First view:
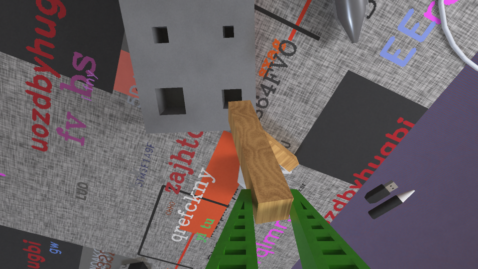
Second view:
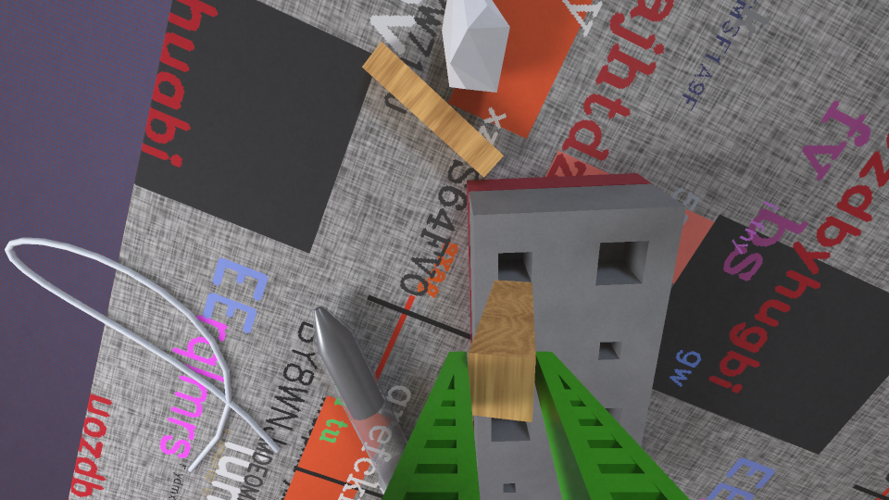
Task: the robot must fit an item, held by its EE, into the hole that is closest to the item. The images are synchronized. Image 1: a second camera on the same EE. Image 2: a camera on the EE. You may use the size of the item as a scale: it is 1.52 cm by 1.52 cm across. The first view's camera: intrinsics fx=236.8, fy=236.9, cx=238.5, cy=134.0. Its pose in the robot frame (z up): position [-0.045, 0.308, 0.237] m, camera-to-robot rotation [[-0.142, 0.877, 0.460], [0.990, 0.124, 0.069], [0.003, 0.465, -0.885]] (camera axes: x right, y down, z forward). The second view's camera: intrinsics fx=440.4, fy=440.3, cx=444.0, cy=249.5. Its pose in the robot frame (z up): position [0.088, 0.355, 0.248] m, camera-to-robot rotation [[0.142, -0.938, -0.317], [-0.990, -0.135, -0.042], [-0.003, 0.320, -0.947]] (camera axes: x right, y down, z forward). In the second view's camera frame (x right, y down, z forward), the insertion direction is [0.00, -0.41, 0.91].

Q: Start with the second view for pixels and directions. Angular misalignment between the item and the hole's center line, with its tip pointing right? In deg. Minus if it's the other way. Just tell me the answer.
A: 5
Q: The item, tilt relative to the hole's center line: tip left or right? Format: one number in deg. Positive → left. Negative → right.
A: -5
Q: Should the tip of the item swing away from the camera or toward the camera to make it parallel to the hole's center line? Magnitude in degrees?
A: 18° toward
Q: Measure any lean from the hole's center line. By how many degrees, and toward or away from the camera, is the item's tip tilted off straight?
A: 18 degrees, away from the camera.
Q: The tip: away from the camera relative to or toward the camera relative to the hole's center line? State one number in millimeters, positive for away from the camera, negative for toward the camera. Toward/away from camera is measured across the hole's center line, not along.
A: -2.4
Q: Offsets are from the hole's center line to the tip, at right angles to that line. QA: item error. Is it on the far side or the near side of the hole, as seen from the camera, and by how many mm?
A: Near side, 2.4 mm
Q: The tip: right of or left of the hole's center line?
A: left
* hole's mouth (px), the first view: (232, 99)
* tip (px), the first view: (239, 110)
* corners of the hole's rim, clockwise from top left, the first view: (221, 89), (241, 88), (242, 108), (222, 108)
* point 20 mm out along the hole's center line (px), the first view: (231, 105)
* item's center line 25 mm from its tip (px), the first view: (246, 132)
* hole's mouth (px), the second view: (515, 267)
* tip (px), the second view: (512, 299)
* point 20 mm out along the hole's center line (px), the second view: (522, 288)
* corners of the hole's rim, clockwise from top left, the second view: (498, 253), (532, 251), (531, 282), (498, 283)
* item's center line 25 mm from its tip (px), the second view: (509, 316)
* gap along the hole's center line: 30.3 mm
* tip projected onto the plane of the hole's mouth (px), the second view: (503, 266)
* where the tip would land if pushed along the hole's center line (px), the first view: (239, 99)
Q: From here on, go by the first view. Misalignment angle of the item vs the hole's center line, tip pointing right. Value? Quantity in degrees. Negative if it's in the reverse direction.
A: -11
